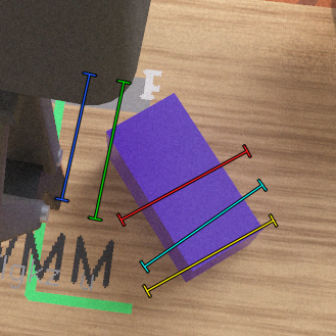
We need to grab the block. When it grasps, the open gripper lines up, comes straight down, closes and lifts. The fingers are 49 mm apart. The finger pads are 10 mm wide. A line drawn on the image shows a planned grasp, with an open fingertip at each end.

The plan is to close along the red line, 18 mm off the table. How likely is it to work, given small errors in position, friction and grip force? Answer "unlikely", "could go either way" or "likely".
likely
